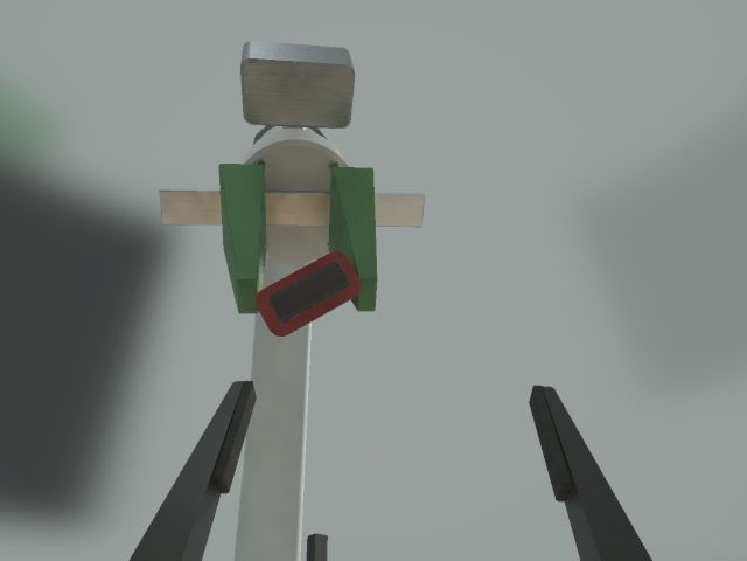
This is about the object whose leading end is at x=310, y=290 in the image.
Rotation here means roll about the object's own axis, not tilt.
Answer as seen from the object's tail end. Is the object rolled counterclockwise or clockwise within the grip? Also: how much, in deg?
28° clockwise
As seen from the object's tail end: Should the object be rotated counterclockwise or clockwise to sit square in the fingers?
Counterclockwise
